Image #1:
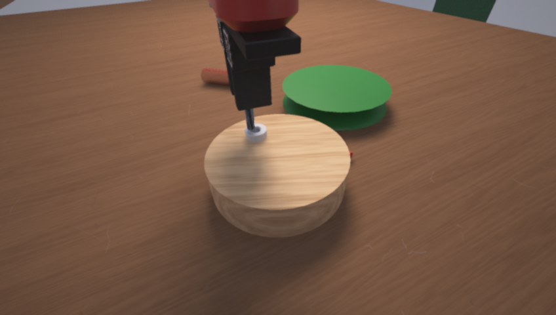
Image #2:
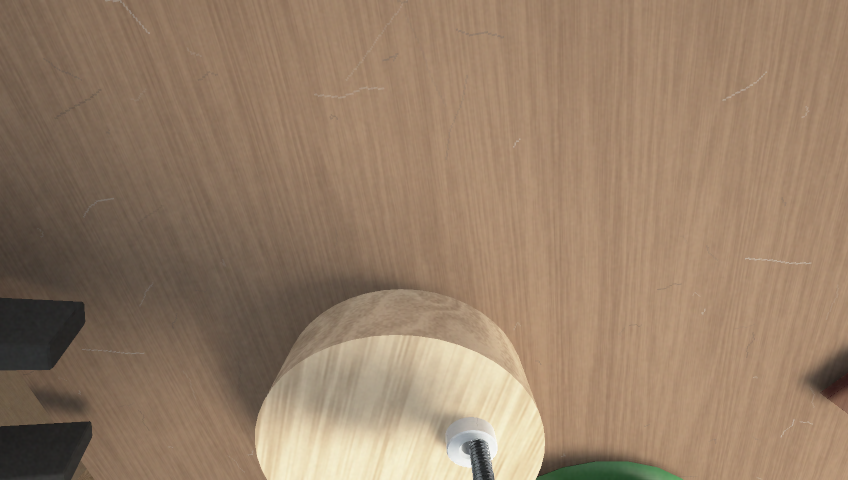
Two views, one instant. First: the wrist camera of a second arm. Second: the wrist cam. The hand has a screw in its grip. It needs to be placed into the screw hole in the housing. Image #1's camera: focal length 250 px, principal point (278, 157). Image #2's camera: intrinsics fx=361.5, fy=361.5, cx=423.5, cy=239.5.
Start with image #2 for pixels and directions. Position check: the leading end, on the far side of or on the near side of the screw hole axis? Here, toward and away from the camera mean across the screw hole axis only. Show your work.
Image #2: leading end at (478, 445), screw hole at (472, 450)
Image #1: leading end at (251, 128), screw hole at (255, 129)
Let g be the gap along the axis, d the offset away from image #2's camera, and s the offset to the right in image #2
s ≈ 2.1 mm
In image #2 it looks -1.2 mm out along the axis: 0.79 g + 0.62 d - 0.01 s = -1.2
In image #1 it looks -3.0 mm across the axis (right is positive): 0.94 d - 0.33 s = -3.0
Solving: g = 0.4 mm, d = -2.5 mm
Answer: Near side

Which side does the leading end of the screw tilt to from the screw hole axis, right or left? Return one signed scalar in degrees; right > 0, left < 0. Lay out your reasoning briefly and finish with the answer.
Leading end at (478, 445)
10 mm back along its center line: (483, 477)
If it were straight, that would be at (483, 477)
The difference has a component of 0.0 px left
At about 3.65 px/mm, that's 0.0 / 3.65 = 0.0 mm
Its tail end leans asin(0.0 / 10) = 0° that way
Answer: 0
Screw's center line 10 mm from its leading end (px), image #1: (249, 115)
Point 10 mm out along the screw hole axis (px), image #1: (254, 117)
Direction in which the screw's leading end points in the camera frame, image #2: [0.00, -0.36, 0.93]
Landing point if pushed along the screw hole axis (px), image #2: (478, 443)
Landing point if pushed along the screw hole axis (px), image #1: (251, 128)
